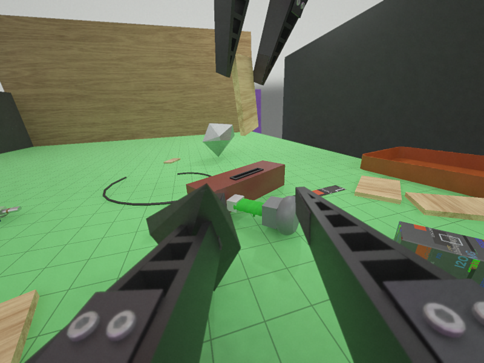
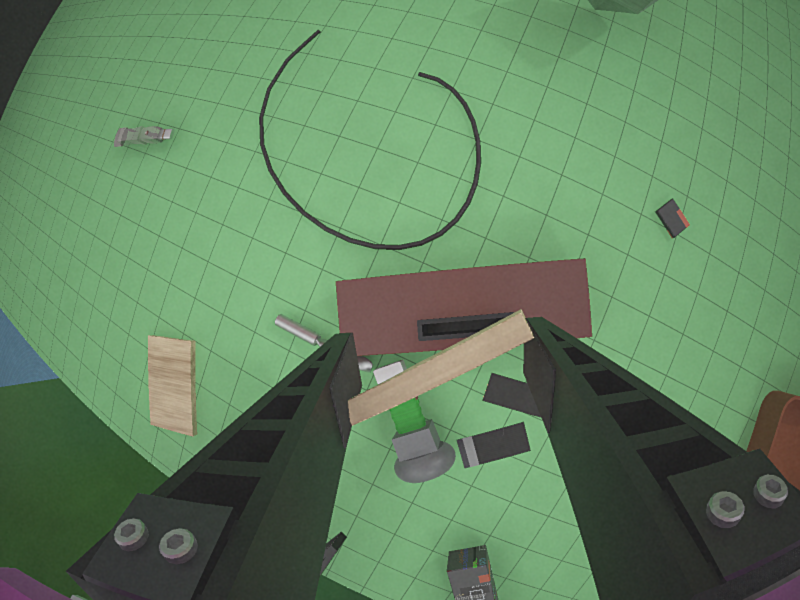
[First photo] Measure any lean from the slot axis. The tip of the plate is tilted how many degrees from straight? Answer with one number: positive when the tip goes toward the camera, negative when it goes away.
-5.4°
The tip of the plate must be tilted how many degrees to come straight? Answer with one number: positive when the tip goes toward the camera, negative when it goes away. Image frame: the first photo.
+5.4°
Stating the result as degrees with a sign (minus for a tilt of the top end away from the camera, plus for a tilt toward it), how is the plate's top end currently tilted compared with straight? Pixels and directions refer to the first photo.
+5.4°
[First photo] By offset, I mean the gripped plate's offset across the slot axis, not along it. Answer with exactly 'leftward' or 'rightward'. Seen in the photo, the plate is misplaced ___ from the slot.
rightward
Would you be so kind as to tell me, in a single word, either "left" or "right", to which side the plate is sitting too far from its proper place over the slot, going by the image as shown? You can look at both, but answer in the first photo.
right
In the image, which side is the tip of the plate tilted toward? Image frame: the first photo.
Right
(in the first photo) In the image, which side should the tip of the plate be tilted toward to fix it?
Left
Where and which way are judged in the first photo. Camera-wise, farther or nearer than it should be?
Nearer
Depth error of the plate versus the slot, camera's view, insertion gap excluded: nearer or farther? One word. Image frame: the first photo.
nearer
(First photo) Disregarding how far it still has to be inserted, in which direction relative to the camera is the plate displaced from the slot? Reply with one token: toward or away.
toward
